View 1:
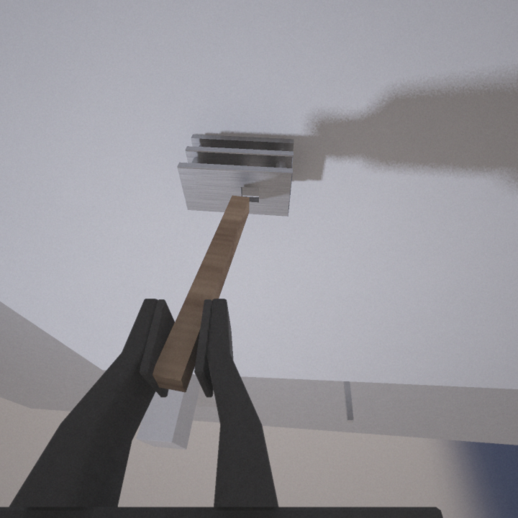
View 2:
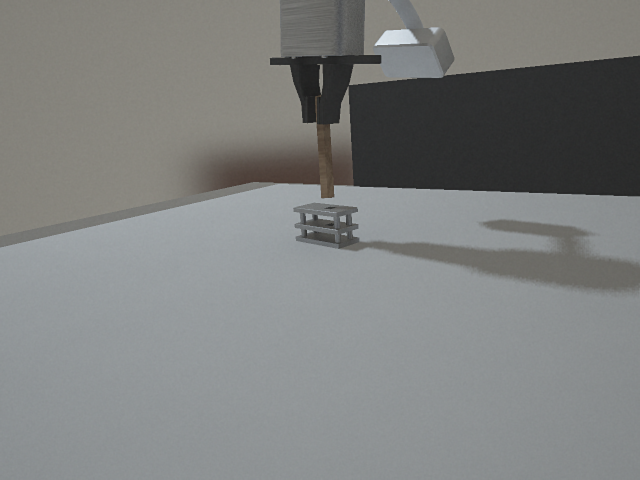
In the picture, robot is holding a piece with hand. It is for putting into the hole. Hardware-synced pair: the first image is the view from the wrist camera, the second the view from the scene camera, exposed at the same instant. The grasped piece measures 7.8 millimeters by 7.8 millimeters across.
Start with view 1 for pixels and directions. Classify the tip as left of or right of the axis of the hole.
left
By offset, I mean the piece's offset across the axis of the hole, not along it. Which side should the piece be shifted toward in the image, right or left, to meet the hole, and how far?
Right, 3 mm
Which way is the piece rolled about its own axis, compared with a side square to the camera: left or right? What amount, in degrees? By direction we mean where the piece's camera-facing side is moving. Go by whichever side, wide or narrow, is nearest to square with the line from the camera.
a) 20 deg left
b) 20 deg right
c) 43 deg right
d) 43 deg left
a
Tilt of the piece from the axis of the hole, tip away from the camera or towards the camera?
away
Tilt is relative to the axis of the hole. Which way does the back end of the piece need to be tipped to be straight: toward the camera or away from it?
The back end needs to be tipped away from the camera.
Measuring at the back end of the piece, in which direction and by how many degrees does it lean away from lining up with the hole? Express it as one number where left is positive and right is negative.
+6°
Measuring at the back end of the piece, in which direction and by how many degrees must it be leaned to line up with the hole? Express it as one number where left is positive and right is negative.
-6°
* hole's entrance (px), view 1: x=250, y=194
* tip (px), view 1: x=240, y=203
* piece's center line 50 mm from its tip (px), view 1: x=207, y=286
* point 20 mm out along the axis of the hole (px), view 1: x=244, y=223
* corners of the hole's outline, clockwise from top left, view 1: x=240, y=186, x=259, y=187, x=259, y=202, x=241, y=201
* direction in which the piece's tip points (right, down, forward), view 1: [0.18, -0.69, 0.70]
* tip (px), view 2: x=327, y=197
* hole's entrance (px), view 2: x=330, y=207
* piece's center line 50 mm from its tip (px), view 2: x=324, y=137
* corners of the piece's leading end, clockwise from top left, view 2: x=321, y=198, x=327, y=197, x=334, y=197, x=327, y=198
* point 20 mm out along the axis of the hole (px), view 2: x=328, y=184
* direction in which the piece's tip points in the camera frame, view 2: [0.06, 0.99, 0.11]
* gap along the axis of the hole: 8 mm
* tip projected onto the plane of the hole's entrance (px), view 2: x=328, y=207
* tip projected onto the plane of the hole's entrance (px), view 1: x=243, y=192
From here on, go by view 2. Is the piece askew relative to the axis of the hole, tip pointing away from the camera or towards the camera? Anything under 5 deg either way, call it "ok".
towards
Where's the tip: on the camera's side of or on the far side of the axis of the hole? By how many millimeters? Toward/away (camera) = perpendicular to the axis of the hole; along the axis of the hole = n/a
far side, 3 mm
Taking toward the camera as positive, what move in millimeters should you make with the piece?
3 mm
